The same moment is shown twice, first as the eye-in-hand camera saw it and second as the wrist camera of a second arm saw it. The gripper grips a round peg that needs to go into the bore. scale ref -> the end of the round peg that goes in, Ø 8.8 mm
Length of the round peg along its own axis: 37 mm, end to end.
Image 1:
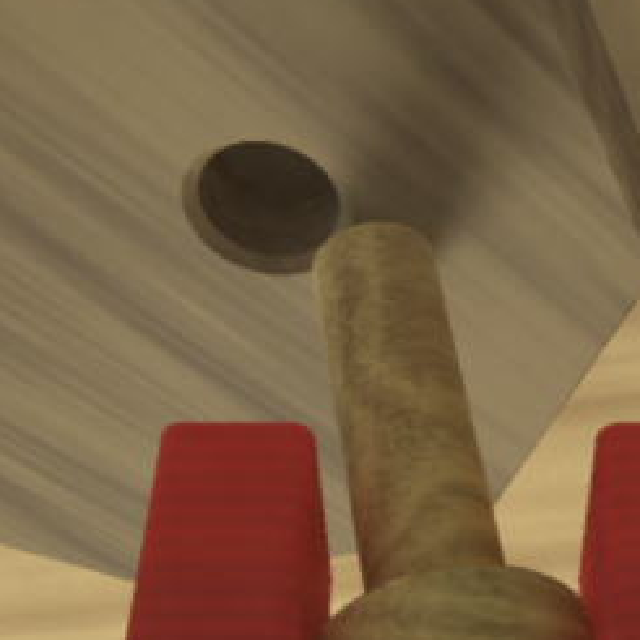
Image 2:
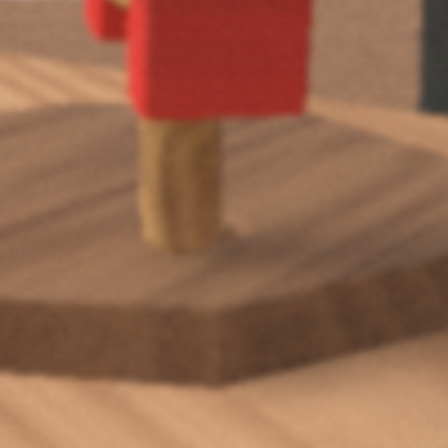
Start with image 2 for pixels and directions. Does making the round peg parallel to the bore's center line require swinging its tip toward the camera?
Yes
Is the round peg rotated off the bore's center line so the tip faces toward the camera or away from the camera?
Away
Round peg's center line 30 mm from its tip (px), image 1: (444, 623)
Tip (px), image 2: (182, 236)
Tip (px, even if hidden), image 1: (372, 260)
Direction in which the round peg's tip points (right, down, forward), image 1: [-0.17, -0.83, 0.52]
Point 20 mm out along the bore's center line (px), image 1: (210, 423)
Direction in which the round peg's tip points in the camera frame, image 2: [0.03, 0.85, 0.53]
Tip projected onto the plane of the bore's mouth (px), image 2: (182, 246)
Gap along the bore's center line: 1 mm
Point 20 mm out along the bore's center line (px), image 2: (196, 51)
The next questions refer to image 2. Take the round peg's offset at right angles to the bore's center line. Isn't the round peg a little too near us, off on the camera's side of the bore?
Yes
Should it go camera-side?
No.
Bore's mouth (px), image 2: (195, 225)
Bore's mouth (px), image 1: (266, 209)
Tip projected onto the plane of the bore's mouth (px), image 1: (374, 249)
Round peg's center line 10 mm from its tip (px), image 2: (182, 158)
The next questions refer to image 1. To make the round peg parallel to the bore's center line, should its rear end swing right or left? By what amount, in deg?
Left, 16 deg
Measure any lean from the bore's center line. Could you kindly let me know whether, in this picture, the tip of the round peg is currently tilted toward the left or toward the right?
The tip is tilted toward the left.
